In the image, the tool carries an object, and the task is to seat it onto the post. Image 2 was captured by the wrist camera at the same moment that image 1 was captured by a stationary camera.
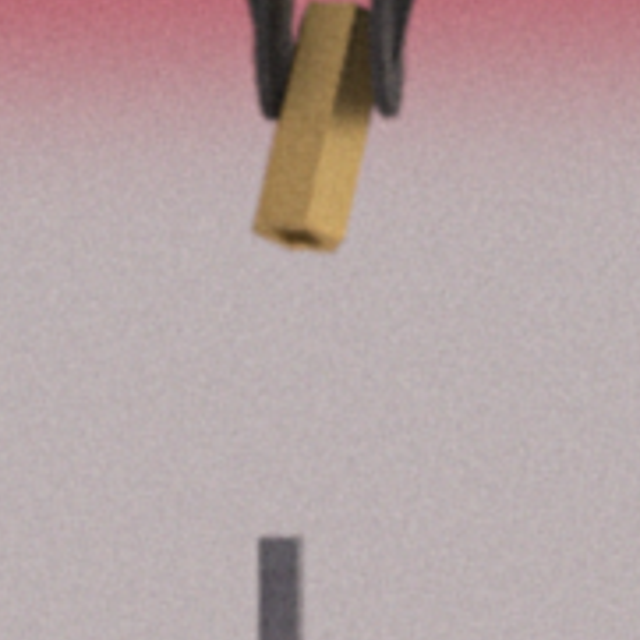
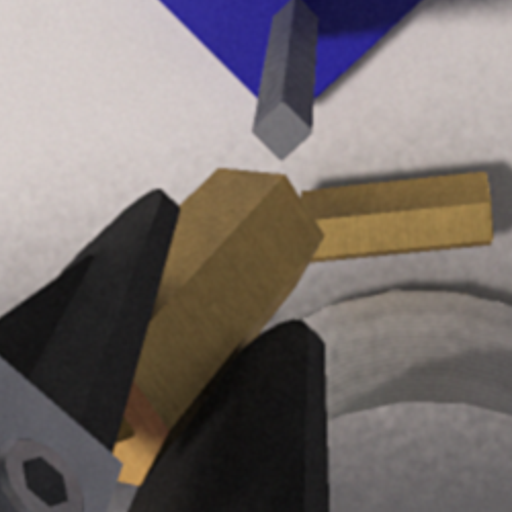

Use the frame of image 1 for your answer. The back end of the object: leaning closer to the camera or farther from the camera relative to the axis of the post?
Farther
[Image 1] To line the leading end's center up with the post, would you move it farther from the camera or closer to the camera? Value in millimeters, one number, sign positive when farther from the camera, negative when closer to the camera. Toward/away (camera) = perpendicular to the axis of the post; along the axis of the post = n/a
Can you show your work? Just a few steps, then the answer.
Image 1: leading end at (297, 236), post at (280, 535)
Image 2: leading end at (258, 226), post at (282, 131)
Let g be the gap along the axis, d the offset away from image 1's camera, and s the offset to the right in image 1
s ≈ 3.0 mm
In image 1 it looks 46.7 mm out along the axis: 0.99 g + 0.1 d = 46.7
In image 2 it looks 10.5 mm out along the axis: 0.3 g + 0.84 d - 0.45 s = 10.5
Solving: g = 47.5 mm, d = -2.8 mm
Answer: 2.8
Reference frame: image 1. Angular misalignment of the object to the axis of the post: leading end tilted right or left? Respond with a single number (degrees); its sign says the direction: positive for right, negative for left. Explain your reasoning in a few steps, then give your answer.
Leading end at (297, 236)
30 mm back along its center line: (337, 60)
If it were straight, that would be at (295, 43)
The difference has a component of 42.5 px right
At about 6.42 px/mm, that's 42.5 / 6.42 = 6.6 mm
Its back end leans asin(6.6 / 30) = 13° that way, so its leading end points left
Answer: -13
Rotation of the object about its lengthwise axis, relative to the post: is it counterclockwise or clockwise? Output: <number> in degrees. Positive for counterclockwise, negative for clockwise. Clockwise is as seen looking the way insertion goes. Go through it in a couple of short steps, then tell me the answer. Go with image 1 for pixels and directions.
Across its leading end, its midline runs from (253, 233) to (341, 240)
Matched to the post, that would run from (251, 230) to (343, 243)
So it's rolled about 10° clockwise
Answer: -10
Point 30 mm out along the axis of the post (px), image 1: (278, 346)
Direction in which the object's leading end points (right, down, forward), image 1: [-0.24, 0.95, -0.18]
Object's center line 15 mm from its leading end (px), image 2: (198, 293)
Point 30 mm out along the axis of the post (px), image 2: (273, 205)
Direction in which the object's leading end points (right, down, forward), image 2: [0.42, -0.46, 0.78]
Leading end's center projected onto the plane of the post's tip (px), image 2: (275, 104)
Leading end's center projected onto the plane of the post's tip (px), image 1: (300, 536)
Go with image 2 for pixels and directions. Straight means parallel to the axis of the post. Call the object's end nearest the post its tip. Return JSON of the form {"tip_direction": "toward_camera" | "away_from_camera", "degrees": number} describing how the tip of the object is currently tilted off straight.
{"tip_direction": "toward_camera", "degrees": 11}
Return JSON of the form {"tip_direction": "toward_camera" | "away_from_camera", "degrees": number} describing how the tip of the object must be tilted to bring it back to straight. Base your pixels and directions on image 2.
{"tip_direction": "away_from_camera", "degrees": 11}
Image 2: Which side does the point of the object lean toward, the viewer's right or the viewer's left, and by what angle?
The viewer's right, 20°
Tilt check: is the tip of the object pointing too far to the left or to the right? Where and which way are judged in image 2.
right
